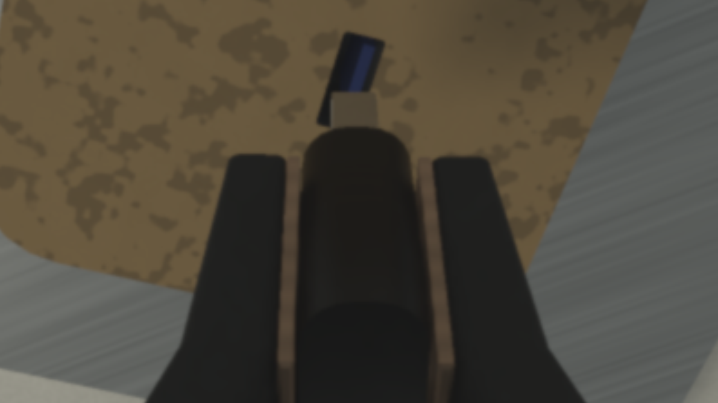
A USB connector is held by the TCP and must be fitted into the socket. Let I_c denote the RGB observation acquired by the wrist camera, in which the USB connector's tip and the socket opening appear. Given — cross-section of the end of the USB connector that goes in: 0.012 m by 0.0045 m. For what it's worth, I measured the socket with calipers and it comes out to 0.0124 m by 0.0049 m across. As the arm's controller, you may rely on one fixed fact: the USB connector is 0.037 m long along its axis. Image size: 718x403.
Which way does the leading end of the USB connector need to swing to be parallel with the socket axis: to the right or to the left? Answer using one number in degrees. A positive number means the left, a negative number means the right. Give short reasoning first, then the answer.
Leading end at (352, 142)
30 mm back along its center line: (360, 335)
If it were straight, that would be at (360, 335)
The difference has a component of 0.0 px to the left
At about 12.69 px/mm, that's 0.0 / 12.69 = 0.0 mm
Its tail end leans asin(0.0 / 30) = 0° that way
Final answer: 0

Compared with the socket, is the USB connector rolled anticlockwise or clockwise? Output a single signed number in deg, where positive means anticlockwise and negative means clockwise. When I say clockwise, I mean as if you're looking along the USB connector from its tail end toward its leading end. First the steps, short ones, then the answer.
Across its leading end, its midline runs from (330, 142) to (374, 142)
Matched to the socket, that would run from (331, 137) to (373, 147)
So it's rolled about 15° anticlockwise
Final answer: 15
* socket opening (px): (350, 83)
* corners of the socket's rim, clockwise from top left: (344, 30), (386, 41), (355, 134), (314, 124)
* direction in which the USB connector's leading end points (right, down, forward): [0.01, -0.45, 0.89]
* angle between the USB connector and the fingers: 9 deg
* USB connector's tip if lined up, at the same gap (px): (352, 142)
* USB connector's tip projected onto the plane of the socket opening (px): (350, 83)
